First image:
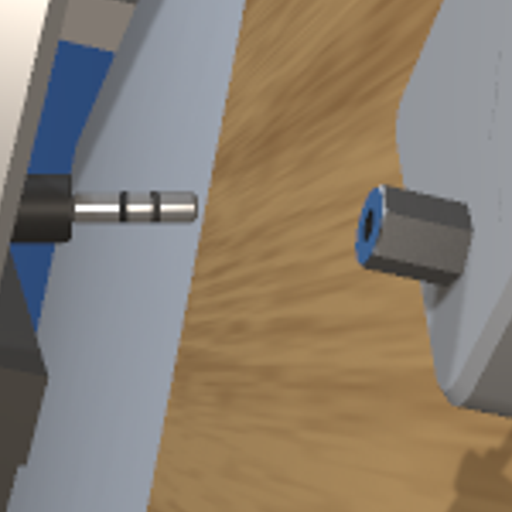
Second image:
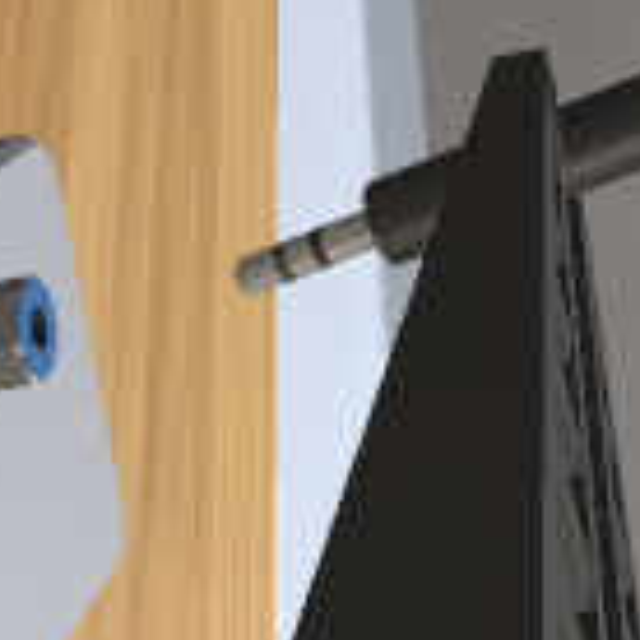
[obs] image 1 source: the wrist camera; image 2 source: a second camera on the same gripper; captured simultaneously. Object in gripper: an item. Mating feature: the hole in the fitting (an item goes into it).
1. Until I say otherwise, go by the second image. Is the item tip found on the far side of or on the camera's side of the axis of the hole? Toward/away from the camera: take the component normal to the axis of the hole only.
camera's side

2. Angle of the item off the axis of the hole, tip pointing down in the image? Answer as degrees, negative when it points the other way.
11

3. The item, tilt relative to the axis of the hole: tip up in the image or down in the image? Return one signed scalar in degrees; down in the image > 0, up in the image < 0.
11

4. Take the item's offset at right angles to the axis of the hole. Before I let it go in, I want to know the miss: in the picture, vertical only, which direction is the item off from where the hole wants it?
Up

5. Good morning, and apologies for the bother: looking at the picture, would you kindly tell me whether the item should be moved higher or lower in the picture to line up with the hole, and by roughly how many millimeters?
Lower, by 1.2 mm

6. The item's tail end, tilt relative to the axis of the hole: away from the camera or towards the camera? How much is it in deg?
towards, 8°

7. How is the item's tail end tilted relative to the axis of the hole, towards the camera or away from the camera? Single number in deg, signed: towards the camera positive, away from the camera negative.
8
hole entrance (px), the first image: (369, 225)
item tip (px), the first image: (197, 207)
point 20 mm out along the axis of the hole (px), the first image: (197, 186)
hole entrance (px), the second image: (38, 328)
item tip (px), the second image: (241, 279)
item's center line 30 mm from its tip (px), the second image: (549, 158)
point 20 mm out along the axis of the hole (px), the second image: (253, 291)
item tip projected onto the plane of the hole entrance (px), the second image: (28, 316)
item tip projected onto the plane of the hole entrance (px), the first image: (365, 245)

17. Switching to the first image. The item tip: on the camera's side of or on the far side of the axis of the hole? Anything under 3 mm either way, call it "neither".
neither

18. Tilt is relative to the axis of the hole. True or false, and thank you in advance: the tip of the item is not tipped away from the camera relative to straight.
True

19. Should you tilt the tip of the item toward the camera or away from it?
away
